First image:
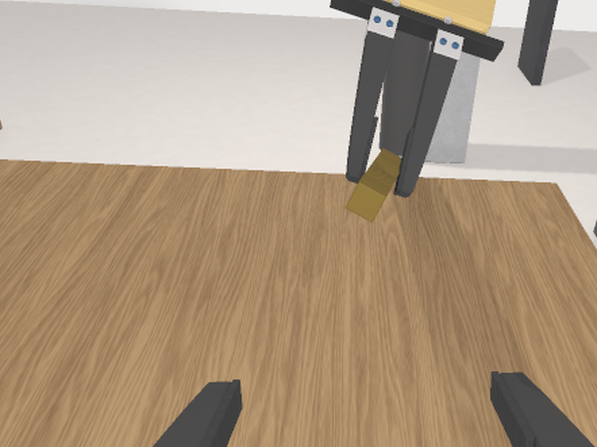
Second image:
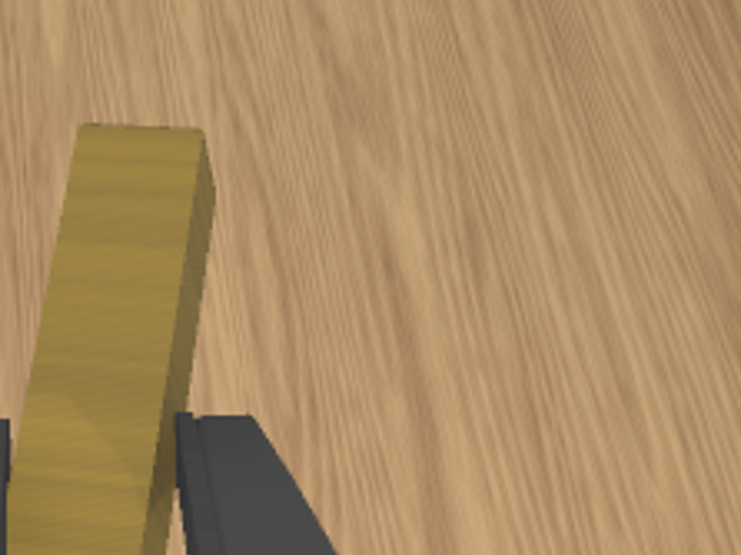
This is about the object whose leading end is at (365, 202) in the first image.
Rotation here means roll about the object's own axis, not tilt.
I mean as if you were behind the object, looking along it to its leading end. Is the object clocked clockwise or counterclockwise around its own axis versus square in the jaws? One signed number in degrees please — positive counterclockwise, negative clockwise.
9
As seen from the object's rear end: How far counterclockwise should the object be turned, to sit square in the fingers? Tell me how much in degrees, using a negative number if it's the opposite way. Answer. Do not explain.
-9
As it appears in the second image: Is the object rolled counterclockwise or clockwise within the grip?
Counterclockwise
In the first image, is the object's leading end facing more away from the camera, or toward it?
Toward
